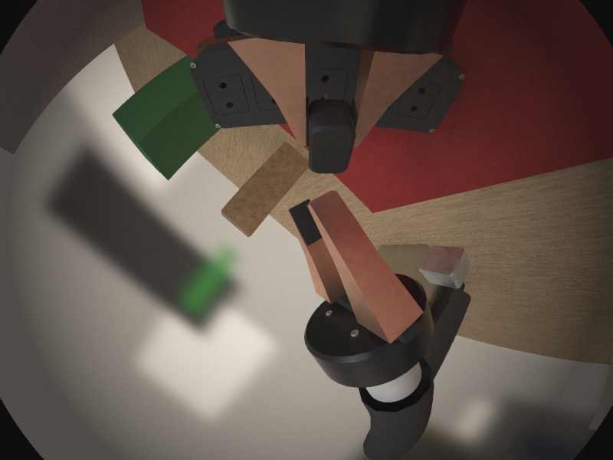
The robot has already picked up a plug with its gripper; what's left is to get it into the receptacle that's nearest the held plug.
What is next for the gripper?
It's lined up and straight, so slide it straight in.
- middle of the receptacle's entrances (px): (325, 90)
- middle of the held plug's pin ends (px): (326, 106)
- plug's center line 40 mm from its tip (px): (330, 152)
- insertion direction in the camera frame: [0.00, -0.93, 0.36]
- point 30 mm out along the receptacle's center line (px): (327, 116)
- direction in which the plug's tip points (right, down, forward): [0.00, -0.93, 0.36]
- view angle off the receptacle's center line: 34 degrees
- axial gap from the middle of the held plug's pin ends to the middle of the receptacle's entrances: 20.7 mm
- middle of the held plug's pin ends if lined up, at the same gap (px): (326, 107)
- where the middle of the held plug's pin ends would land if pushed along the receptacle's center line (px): (325, 89)
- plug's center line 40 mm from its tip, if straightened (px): (330, 152)
